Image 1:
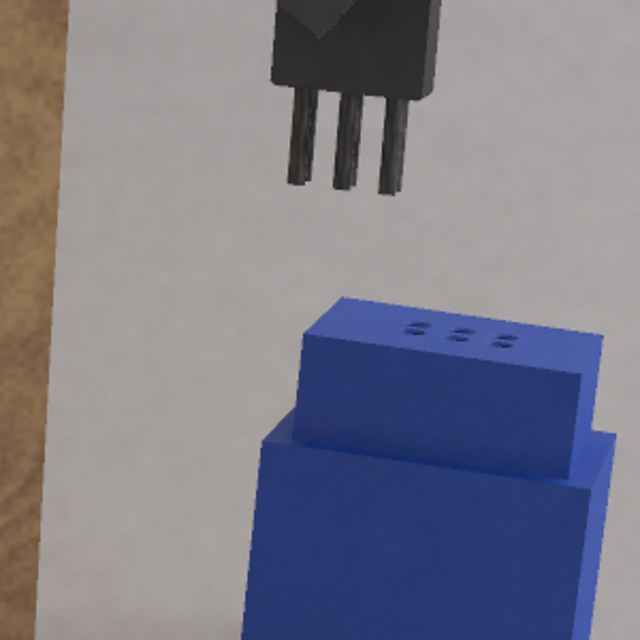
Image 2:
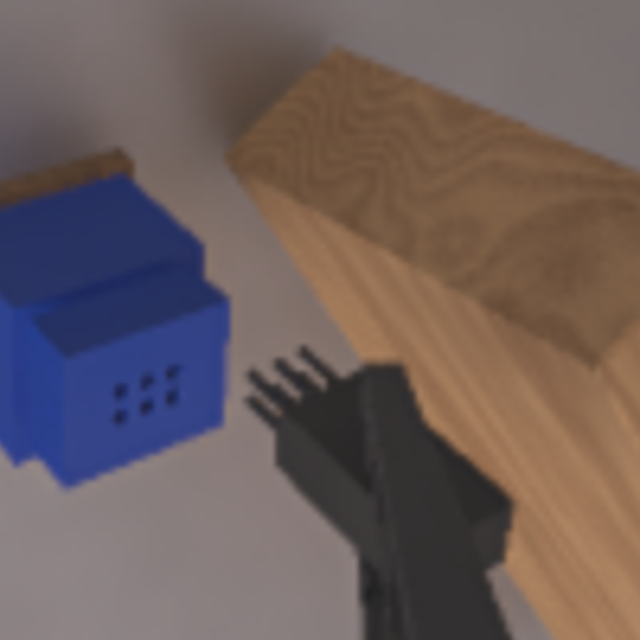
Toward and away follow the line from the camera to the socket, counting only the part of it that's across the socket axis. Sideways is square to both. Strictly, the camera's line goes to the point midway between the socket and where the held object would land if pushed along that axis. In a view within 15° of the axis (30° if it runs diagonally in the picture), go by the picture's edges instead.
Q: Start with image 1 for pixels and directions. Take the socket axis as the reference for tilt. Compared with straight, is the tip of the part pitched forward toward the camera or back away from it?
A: The tip is pitched forward toward the camera.
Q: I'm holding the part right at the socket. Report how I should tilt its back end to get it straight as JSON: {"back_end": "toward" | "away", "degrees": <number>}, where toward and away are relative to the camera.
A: {"back_end": "toward", "degrees": 2}
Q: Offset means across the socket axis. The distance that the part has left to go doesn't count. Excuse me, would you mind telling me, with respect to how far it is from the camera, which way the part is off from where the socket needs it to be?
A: Too near the camera
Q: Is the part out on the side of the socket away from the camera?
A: No
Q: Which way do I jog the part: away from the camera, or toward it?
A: away
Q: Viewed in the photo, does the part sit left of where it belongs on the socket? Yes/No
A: Yes
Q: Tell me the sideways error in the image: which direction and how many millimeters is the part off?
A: Left, 10.1 mm
